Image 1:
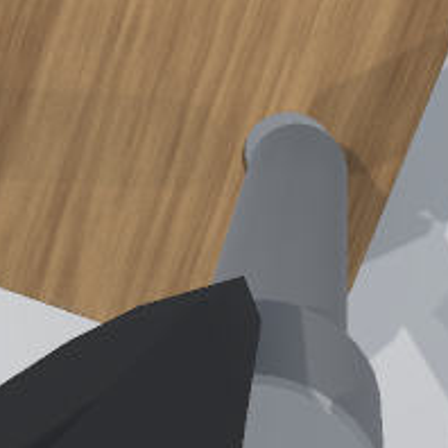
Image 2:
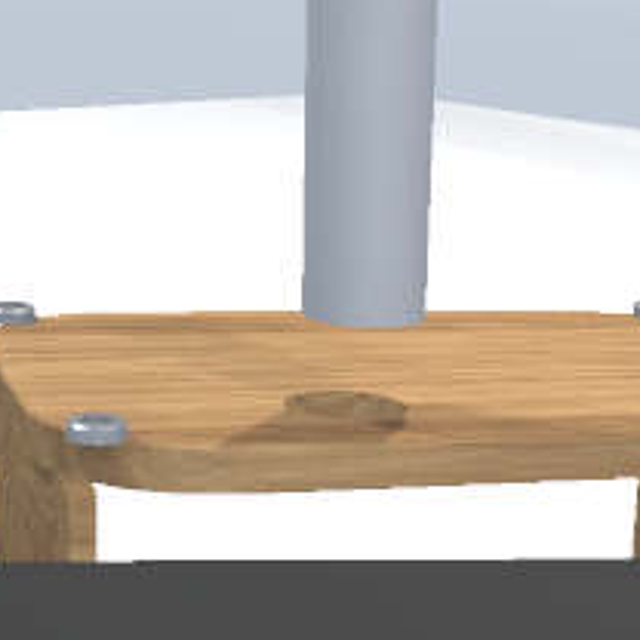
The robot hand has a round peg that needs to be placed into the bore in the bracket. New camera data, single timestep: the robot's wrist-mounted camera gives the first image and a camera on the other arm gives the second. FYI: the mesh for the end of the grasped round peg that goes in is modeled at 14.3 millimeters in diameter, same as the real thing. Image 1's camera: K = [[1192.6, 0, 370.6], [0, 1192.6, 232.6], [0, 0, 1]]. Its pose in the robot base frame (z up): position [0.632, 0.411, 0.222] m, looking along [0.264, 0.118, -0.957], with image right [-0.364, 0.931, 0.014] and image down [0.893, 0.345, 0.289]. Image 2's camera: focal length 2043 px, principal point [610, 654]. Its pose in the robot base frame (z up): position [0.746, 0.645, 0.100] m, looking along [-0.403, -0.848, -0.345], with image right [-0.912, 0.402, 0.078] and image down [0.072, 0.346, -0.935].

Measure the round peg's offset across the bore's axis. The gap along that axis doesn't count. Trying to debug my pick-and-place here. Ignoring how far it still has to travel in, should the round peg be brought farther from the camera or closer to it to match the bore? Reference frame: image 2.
Farther

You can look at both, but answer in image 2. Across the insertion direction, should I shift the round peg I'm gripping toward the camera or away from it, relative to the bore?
I should shift it away from the camera.
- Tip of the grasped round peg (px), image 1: [298, 171]
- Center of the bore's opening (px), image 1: [289, 158]
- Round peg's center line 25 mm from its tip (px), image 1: [290, 222]
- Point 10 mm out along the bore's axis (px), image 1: [285, 174]
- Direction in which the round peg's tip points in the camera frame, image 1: [-0.02, -0.31, 0.95]
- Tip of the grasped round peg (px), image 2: [363, 314]
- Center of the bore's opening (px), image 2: [345, 405]
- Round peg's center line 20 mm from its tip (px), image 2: [368, 138]
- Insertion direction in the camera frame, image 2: [-0.08, 0.94, 0.34]
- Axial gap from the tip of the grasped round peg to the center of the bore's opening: 11 mm
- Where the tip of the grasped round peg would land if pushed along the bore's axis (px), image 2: [360, 408]
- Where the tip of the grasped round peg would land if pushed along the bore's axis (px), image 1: [301, 154]

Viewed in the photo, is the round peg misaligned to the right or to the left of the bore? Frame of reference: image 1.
Right

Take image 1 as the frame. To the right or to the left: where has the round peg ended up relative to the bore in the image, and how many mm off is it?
To the right, 2 mm

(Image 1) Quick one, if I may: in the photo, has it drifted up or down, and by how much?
Up, 1 mm

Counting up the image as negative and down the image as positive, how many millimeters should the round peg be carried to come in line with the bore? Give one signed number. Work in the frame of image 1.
+1 mm
